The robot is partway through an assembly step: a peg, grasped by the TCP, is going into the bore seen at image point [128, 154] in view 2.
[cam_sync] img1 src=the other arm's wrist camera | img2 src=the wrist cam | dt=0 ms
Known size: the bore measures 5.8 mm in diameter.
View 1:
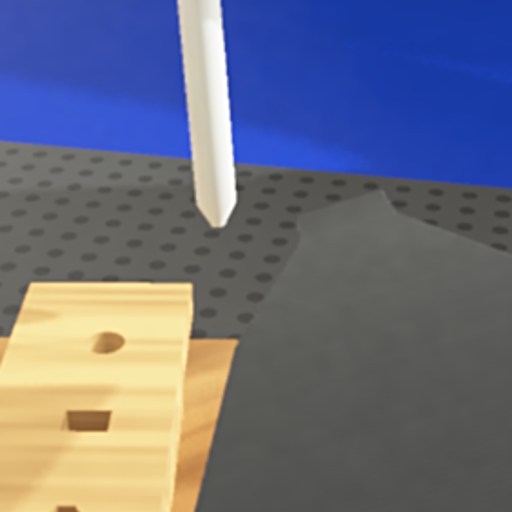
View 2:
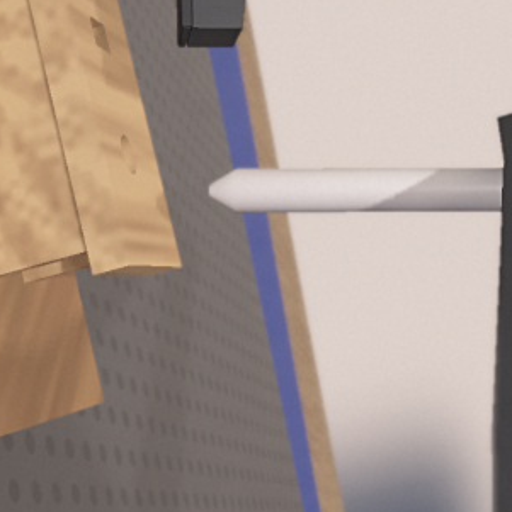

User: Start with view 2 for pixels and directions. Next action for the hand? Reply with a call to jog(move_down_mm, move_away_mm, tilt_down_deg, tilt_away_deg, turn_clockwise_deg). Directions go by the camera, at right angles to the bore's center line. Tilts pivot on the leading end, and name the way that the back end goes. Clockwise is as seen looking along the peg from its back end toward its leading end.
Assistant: jog(-7.6, 17.9, -15, -2, 0)
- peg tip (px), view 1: [218, 225]
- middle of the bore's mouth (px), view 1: [105, 342]
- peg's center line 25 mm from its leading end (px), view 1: [202, 47]
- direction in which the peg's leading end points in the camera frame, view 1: [0.08, 0.93, 0.37]
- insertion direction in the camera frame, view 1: [0.02, 0.80, 0.60]
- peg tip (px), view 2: [210, 190]
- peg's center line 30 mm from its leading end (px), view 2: [447, 189]
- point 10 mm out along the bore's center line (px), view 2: [195, 136]
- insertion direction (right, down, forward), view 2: [-0.96, 0.26, 0.06]
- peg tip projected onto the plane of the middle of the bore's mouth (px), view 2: [107, 218]
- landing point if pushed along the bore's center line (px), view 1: [220, 304]

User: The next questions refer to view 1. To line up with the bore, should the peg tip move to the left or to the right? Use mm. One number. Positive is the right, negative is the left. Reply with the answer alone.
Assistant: -18

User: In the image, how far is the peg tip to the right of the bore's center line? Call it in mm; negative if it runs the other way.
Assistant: +18
